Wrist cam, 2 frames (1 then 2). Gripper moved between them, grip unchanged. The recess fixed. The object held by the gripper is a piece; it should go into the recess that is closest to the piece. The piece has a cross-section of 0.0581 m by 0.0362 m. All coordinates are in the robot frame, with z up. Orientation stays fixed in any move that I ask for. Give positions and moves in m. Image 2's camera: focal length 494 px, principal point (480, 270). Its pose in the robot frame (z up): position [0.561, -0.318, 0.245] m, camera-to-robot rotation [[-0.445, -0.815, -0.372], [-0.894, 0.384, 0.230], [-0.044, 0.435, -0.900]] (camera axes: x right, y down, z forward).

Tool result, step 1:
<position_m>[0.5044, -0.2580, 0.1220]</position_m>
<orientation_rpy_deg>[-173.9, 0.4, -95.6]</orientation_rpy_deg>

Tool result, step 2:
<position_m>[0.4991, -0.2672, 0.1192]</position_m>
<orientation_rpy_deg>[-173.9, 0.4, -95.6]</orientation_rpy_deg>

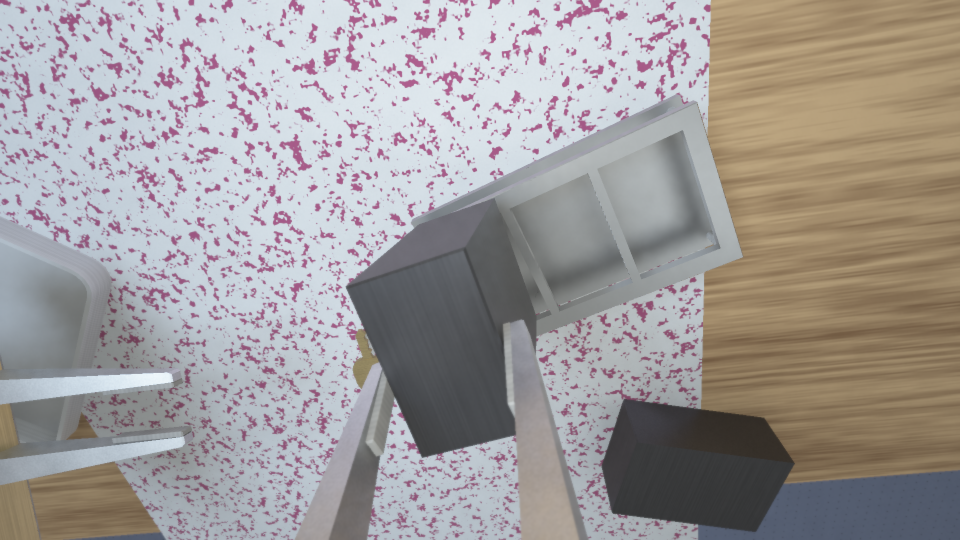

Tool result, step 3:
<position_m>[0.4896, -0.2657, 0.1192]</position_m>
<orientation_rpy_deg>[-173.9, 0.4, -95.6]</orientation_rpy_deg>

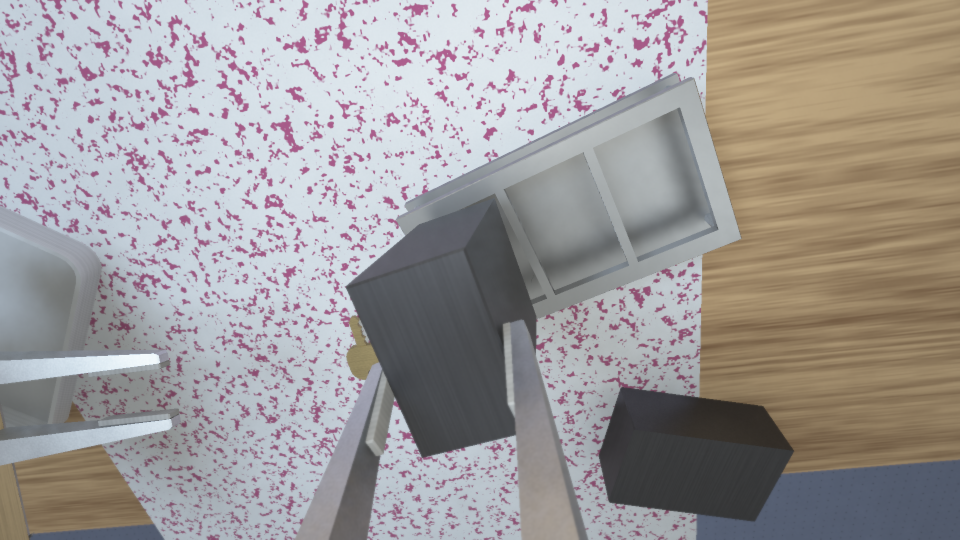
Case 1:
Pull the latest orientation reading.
[-173.9, 0.4, -95.6]

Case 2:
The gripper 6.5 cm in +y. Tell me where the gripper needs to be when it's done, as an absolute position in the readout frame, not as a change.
[0.4896, -0.2007, 0.1192]
